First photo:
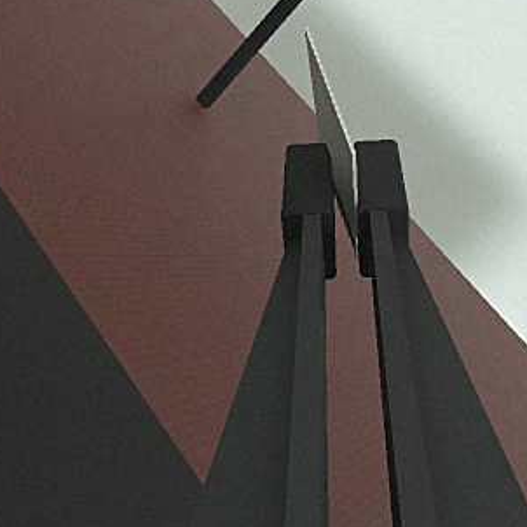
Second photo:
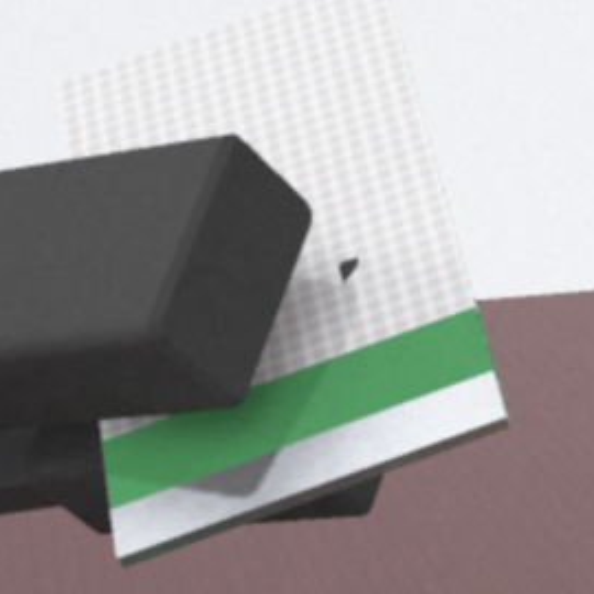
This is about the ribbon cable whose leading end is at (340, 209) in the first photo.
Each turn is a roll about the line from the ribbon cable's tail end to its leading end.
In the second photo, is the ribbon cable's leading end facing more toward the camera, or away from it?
Toward
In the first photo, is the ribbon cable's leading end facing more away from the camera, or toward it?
Away
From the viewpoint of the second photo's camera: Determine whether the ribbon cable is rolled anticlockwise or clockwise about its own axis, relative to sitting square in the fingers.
Clockwise
